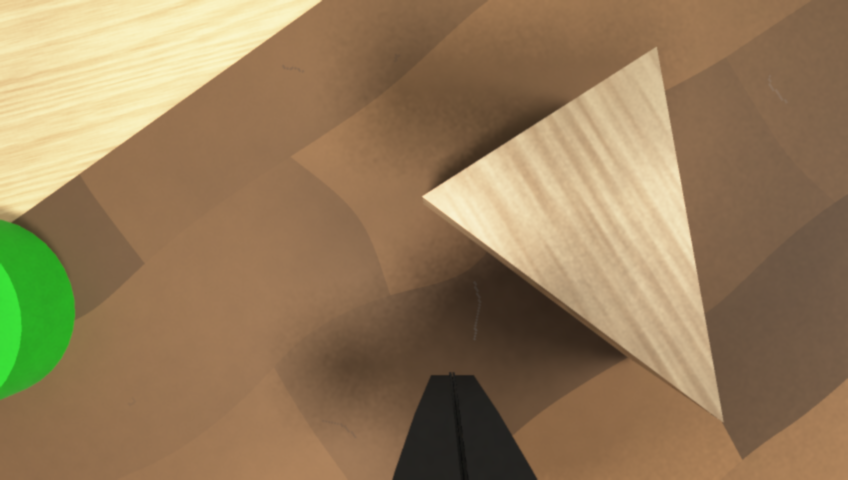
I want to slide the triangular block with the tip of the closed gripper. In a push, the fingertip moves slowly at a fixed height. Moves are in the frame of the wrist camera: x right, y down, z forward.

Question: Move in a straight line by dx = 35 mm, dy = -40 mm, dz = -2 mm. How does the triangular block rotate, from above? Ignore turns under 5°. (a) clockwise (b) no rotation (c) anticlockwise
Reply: c

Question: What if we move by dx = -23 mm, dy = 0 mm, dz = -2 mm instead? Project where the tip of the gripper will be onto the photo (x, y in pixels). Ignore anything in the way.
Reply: (366, 390)
